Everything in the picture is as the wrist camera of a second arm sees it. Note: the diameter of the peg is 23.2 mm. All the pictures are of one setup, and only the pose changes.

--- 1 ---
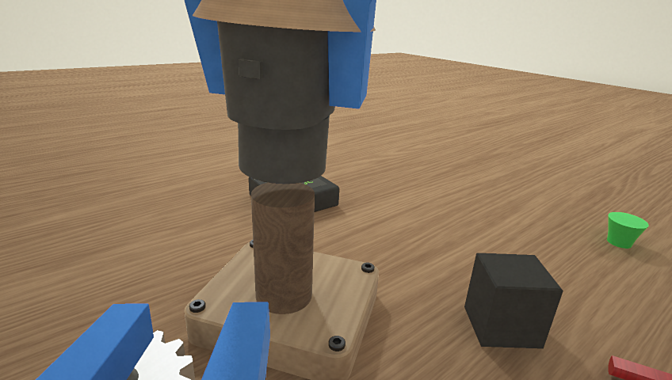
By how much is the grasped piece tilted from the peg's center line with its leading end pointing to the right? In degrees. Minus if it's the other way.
-2

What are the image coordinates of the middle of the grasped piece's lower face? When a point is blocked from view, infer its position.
[282, 166]

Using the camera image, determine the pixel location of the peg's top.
[283, 193]

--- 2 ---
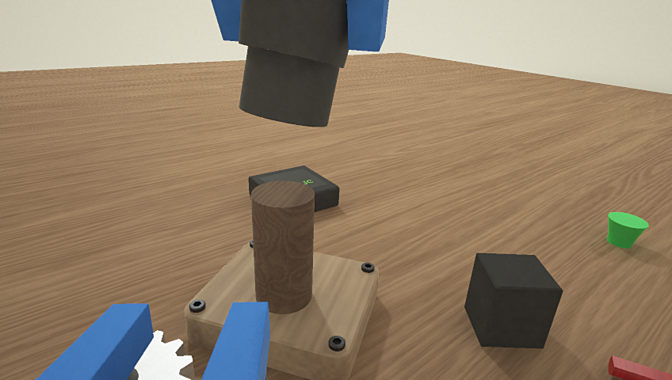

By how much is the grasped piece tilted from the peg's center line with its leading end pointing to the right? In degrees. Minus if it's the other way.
-11

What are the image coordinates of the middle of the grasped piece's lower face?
[284, 116]

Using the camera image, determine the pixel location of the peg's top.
[283, 193]

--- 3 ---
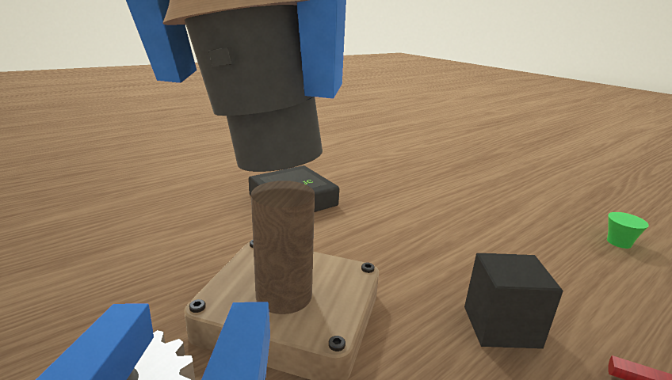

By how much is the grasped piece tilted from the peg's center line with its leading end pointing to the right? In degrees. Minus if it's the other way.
9

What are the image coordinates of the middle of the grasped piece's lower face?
[280, 157]

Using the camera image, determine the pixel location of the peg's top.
[283, 193]

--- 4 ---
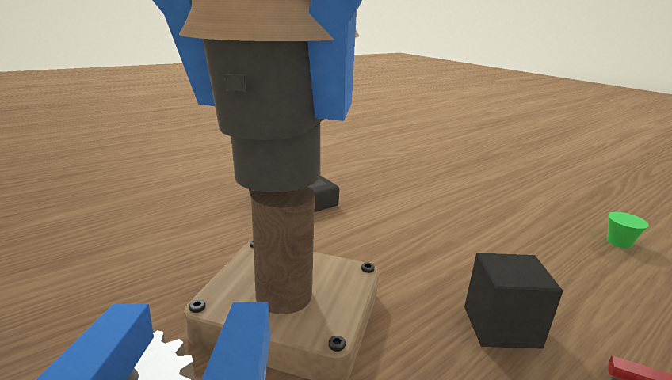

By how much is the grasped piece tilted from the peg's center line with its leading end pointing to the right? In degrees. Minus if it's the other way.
2

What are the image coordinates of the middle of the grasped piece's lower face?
[278, 175]

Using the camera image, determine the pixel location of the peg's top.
[283, 193]

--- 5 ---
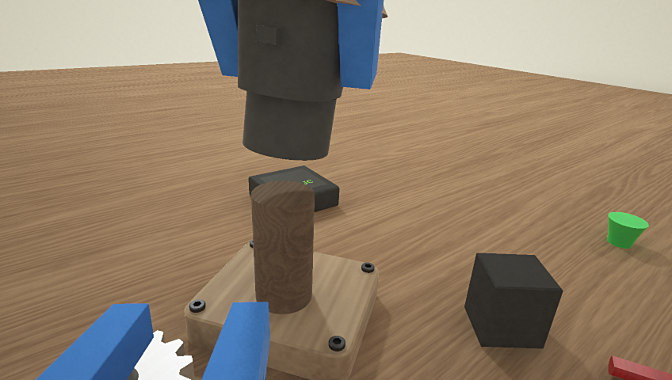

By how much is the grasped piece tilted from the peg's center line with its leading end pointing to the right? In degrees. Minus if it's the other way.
-7

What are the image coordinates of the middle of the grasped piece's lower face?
[286, 147]

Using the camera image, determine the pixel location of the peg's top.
[283, 193]

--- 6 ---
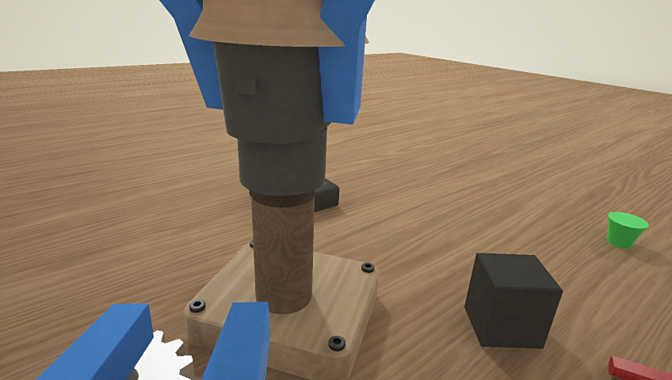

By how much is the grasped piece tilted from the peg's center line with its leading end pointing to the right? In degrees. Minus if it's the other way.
0

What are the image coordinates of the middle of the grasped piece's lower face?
[283, 178]

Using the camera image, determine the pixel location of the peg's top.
[283, 193]
